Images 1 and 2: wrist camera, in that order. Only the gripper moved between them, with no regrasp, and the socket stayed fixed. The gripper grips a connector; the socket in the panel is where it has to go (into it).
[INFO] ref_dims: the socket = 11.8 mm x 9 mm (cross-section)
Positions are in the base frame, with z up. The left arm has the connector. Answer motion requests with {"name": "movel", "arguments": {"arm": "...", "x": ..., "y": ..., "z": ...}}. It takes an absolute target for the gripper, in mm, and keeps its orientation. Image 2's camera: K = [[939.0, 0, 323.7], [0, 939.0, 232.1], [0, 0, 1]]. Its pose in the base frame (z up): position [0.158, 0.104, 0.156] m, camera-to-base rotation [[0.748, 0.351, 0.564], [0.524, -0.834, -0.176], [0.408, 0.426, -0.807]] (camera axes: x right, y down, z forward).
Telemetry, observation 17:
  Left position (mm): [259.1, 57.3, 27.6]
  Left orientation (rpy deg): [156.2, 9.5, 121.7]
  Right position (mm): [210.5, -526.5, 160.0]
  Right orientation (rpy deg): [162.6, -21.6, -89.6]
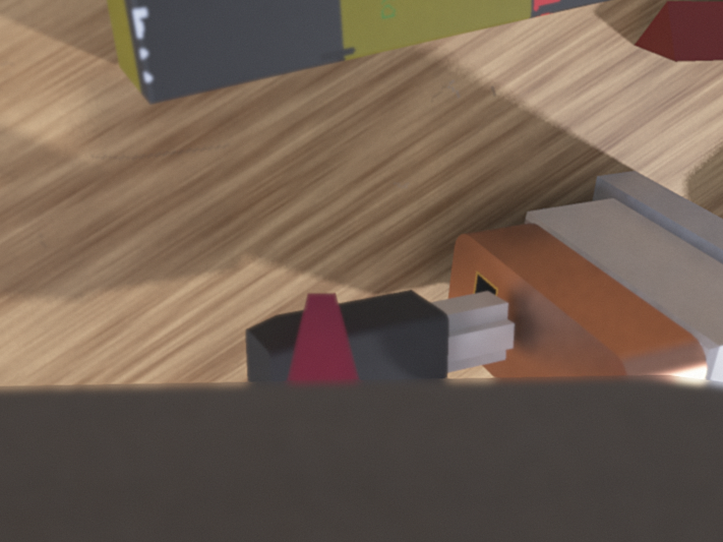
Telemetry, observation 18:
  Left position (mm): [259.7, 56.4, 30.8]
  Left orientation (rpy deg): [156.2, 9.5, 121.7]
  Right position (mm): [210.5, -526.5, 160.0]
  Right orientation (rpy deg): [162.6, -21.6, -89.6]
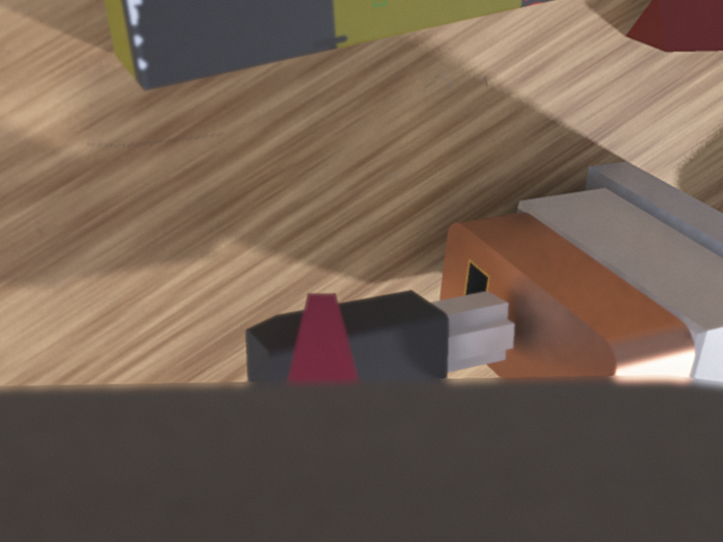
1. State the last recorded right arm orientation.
[162.6, -21.6, -89.6]
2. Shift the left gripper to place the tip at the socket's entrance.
{"name": "movel", "arguments": {"arm": "left", "x": 261.8, "y": 57.4, "z": 19.3}}
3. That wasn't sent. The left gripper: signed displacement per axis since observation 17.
[0.6, -0.9, 3.2]
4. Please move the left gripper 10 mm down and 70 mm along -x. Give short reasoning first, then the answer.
Now at [259.7, 56.4, 30.8]
Move by [-70.0, 0.0, -10.0]
x: 259.7 - 70.0 = 189.7
y: 56.4 + 0.0 = 56.4
z: 30.8 - 10.0 = 20.8
So: {"name": "movel", "arguments": {"arm": "left", "x": 189.7, "y": 56.4, "z": 20.8}}
